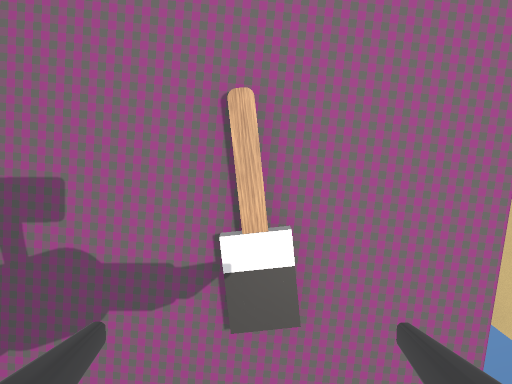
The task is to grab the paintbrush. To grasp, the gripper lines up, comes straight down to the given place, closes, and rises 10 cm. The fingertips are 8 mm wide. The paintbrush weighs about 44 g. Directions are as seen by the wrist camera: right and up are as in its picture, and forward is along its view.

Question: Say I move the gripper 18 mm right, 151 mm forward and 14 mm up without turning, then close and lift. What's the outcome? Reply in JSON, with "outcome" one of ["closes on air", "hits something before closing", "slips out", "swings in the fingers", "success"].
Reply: {"outcome": "success"}
